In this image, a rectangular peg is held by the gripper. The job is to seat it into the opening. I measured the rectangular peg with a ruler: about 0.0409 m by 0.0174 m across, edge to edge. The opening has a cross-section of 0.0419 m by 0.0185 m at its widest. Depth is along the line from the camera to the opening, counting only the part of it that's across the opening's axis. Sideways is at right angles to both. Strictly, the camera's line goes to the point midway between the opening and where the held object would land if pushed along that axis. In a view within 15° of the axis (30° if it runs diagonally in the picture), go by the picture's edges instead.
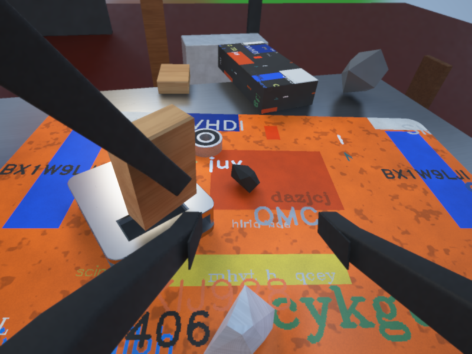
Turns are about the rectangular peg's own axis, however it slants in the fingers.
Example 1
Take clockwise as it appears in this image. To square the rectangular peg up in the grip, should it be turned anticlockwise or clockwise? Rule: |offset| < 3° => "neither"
Clockwise
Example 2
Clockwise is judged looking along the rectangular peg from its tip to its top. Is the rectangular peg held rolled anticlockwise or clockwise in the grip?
Clockwise
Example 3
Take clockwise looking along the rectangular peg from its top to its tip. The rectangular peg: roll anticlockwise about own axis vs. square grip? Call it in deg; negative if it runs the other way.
7
